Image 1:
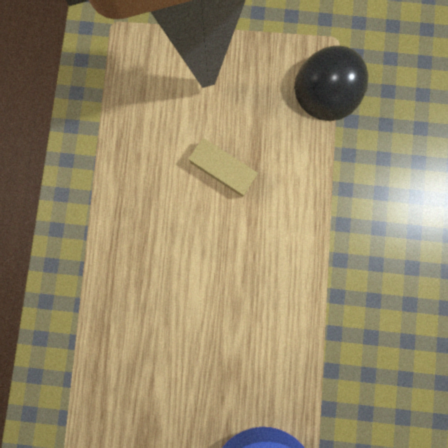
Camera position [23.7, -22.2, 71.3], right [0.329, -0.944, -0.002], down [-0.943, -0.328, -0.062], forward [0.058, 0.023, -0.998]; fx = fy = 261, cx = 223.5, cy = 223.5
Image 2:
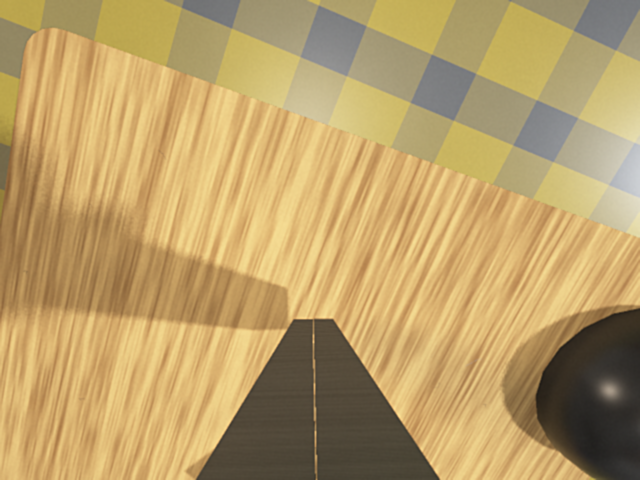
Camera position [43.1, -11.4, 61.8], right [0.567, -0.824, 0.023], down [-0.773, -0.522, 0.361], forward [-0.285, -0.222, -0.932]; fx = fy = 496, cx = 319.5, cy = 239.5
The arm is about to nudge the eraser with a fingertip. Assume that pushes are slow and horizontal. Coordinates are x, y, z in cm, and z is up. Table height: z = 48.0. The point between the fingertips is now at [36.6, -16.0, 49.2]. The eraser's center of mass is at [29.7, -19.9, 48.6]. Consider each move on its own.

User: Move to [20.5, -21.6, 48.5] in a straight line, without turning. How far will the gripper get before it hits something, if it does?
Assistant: About 4.5 cm

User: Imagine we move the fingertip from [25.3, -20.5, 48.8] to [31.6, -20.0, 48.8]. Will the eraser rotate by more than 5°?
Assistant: Yes

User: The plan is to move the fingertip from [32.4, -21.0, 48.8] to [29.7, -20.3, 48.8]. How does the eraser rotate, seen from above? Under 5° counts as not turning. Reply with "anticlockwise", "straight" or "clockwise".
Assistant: clockwise
